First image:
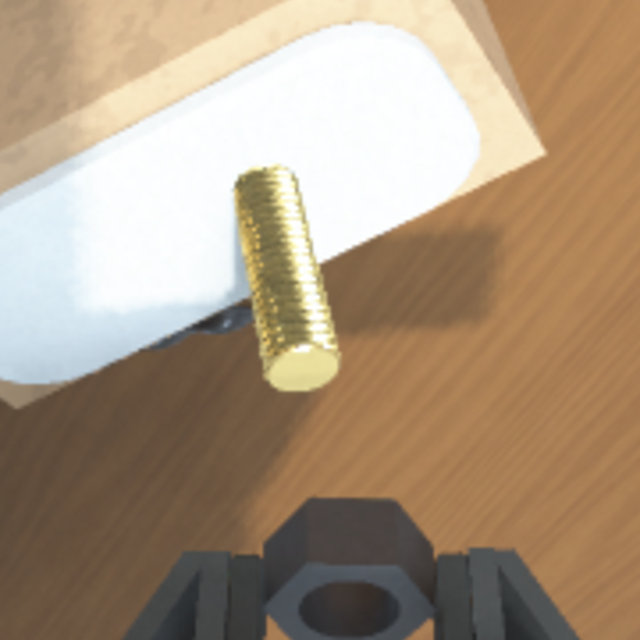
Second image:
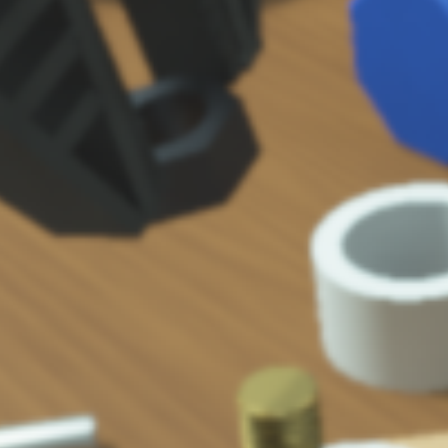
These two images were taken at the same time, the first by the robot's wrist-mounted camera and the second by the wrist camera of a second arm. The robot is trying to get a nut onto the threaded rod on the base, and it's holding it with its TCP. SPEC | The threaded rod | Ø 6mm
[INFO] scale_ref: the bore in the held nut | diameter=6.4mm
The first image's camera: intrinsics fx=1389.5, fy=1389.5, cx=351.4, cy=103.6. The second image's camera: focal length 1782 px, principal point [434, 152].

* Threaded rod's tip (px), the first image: [303, 370]
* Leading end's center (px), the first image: [348, 540]
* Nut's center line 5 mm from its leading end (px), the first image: [349, 608]
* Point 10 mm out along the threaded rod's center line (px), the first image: [327, 485]
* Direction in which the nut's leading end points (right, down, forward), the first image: [-0.01, -0.61, 0.79]
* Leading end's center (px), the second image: [187, 177]
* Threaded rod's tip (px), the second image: [277, 388]
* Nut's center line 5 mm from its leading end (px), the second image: [163, 120]
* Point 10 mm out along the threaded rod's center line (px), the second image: [262, 273]
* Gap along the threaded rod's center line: 17.0 mm
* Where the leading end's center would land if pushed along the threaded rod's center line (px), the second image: [217, 376]
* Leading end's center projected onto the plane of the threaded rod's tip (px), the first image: [304, 331]
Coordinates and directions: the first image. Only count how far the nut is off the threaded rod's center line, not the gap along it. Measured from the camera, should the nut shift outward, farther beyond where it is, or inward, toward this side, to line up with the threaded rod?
Outward
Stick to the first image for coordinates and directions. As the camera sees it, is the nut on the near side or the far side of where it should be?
the near side
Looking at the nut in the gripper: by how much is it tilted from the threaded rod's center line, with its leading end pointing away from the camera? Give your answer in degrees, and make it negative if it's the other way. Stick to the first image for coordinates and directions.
+8
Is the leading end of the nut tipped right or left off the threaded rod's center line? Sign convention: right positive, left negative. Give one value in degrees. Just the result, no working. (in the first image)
+10
